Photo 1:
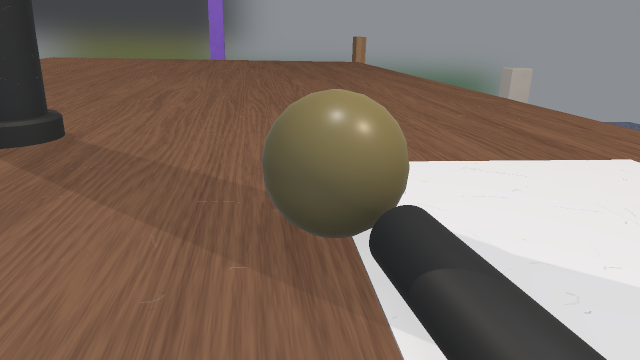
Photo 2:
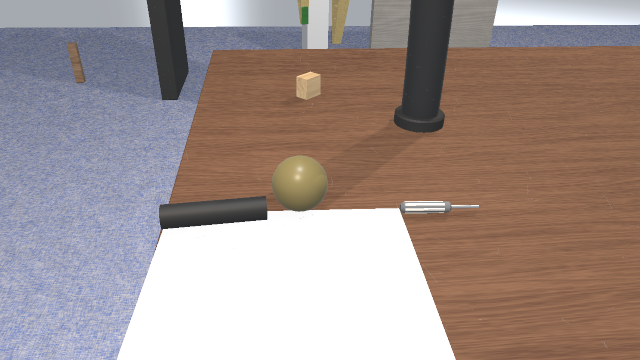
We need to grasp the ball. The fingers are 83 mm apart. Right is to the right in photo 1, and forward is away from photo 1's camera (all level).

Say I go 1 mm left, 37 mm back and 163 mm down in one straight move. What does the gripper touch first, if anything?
Nothing
